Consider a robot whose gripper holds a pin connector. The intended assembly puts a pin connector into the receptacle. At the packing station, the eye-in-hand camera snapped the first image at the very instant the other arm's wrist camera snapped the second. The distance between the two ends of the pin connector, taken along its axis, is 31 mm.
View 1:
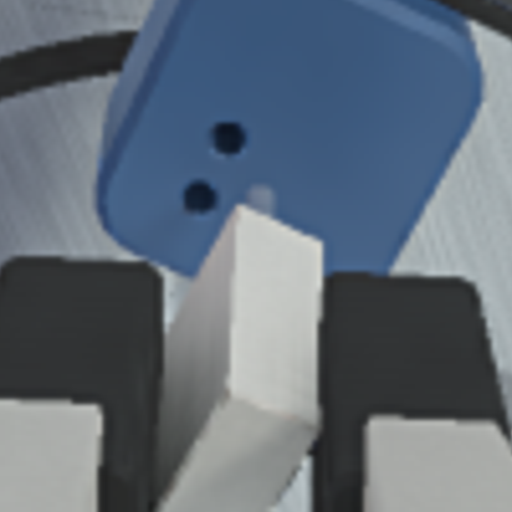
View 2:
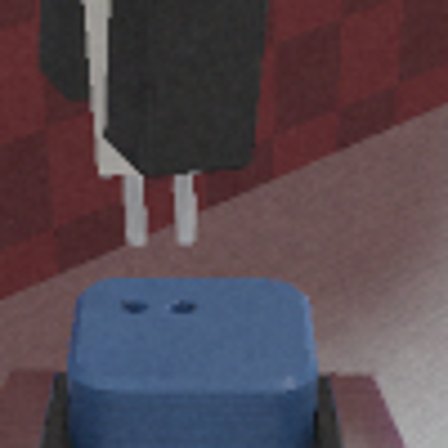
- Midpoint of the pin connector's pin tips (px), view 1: [243, 228]
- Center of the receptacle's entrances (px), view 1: [213, 170]
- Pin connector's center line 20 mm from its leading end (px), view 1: [237, 378]
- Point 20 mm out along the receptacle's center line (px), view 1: [210, 293]
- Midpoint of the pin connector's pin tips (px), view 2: [161, 240]
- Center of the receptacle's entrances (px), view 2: [158, 306]
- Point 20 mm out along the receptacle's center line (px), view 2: [157, 129]
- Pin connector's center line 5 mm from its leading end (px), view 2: [158, 196]
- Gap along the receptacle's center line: 9 mm
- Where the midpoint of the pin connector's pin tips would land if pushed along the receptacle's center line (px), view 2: [161, 316]
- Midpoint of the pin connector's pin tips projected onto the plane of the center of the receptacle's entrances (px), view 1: [243, 177]
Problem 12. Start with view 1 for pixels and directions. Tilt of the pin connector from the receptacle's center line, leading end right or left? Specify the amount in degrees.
1° right
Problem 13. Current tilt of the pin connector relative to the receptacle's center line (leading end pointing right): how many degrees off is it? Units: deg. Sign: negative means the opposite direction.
1
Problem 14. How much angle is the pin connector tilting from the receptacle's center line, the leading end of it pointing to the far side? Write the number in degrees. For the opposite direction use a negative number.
-3
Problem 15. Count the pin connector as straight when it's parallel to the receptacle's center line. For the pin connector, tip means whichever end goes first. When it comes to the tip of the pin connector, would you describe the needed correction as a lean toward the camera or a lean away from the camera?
Away
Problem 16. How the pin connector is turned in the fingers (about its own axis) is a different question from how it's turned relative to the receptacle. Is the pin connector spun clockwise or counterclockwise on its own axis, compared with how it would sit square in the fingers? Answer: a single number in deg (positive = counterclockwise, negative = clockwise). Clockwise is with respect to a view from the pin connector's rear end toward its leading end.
-25
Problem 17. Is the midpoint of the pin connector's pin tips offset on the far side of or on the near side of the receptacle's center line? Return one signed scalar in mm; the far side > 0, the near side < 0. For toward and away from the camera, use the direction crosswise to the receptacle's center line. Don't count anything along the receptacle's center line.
1
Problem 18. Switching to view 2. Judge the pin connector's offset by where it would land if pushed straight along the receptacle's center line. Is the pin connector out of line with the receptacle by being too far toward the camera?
Yes
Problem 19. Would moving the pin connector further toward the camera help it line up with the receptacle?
No
